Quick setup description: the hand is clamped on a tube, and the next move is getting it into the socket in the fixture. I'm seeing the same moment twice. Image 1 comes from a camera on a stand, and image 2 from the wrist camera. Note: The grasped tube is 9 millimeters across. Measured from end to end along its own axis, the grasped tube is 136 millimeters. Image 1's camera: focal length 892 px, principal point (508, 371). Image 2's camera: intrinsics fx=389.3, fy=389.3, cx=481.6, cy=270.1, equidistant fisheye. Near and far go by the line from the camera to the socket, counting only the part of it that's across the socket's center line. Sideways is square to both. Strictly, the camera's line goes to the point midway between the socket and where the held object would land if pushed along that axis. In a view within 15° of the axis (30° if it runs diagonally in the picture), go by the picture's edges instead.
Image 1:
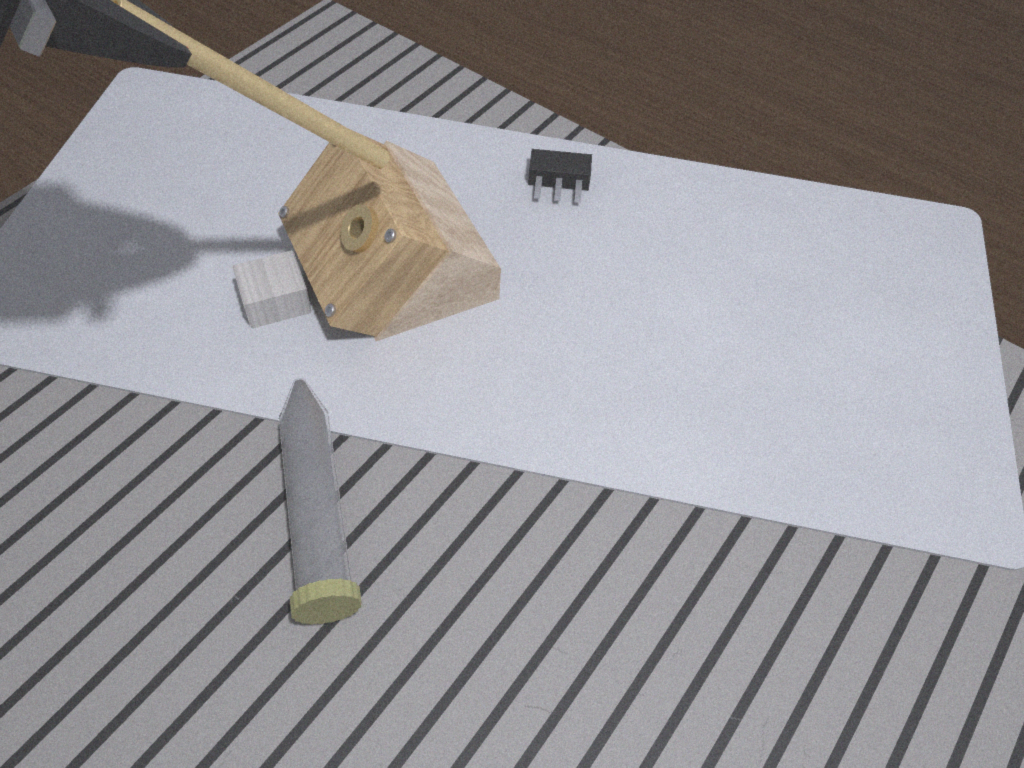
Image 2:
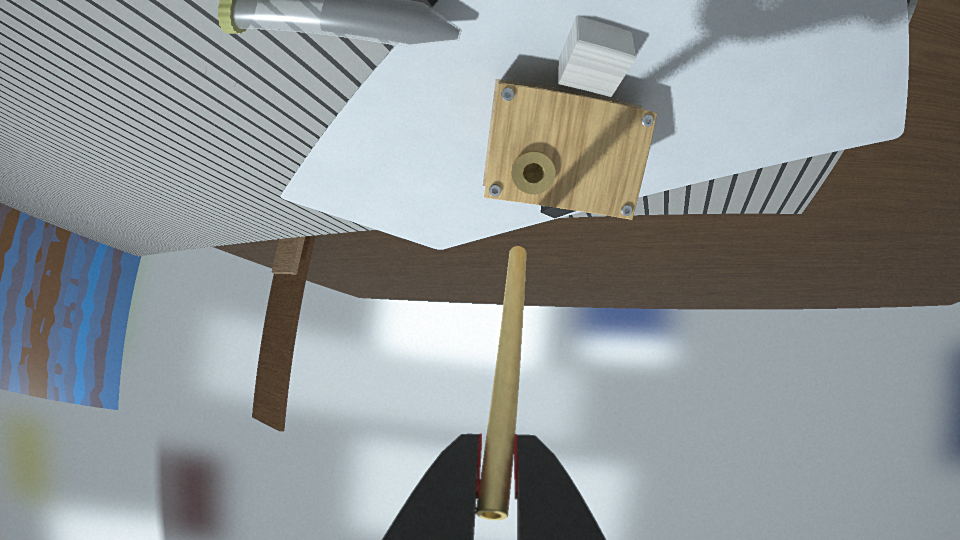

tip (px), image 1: (381, 159)
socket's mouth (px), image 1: (356, 227)
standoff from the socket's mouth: 15.2 mm
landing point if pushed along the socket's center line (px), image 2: (516, 241)

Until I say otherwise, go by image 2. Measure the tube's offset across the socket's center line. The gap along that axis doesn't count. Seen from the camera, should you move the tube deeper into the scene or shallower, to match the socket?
Shallower

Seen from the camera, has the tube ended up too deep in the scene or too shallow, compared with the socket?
Too deep
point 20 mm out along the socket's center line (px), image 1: (323, 216)
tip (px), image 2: (517, 253)
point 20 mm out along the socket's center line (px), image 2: (536, 183)

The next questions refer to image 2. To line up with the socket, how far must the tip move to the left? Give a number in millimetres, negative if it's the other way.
-15.2
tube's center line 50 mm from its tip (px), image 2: (512, 315)
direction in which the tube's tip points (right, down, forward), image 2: [0.12, -0.56, 0.82]

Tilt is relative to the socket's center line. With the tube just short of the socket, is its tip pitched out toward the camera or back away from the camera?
Out toward the camera
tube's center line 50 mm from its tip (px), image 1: (301, 114)
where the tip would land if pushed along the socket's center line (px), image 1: (406, 169)
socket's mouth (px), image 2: (533, 173)

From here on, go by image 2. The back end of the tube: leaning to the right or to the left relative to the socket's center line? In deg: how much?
left, 5°

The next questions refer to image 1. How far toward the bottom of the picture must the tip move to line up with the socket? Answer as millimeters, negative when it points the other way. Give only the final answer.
34.0

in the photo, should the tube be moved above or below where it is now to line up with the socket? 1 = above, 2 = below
2
